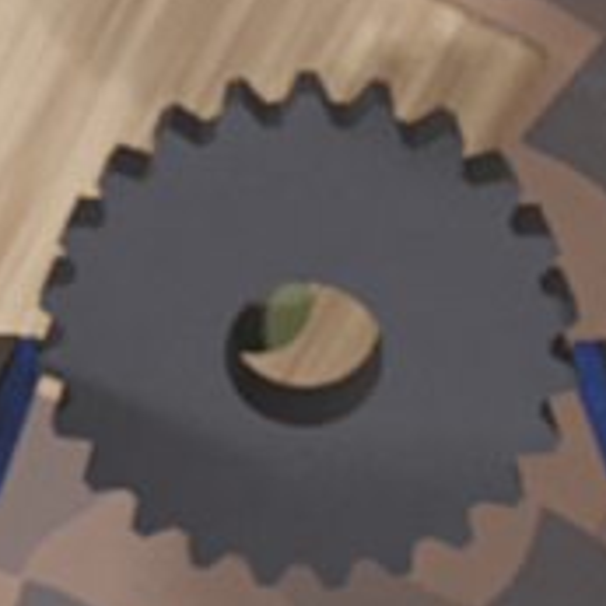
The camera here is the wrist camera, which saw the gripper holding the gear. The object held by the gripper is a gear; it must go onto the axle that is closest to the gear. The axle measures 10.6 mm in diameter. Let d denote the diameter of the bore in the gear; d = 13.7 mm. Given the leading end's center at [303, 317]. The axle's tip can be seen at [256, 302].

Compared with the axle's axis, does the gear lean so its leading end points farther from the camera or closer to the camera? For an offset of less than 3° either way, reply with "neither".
neither
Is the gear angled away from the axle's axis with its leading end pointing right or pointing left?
Right
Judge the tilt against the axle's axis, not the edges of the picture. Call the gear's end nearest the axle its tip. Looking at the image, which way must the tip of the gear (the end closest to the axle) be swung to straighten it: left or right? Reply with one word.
left
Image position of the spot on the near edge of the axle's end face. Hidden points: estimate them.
[245, 250]
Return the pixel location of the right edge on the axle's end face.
[312, 291]
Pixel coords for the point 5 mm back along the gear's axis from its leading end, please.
[303, 341]
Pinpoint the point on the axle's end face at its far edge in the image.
[266, 354]
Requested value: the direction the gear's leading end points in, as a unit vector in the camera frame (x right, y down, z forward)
[0.08, -0.30, 0.95]
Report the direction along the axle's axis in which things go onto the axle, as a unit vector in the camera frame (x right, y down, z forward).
[-0.01, -0.27, 0.96]
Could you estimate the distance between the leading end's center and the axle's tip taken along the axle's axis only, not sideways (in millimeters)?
3.5 mm
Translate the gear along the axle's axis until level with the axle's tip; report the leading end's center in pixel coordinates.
[299, 302]
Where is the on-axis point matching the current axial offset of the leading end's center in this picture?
[258, 317]
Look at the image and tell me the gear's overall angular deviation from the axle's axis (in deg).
6°
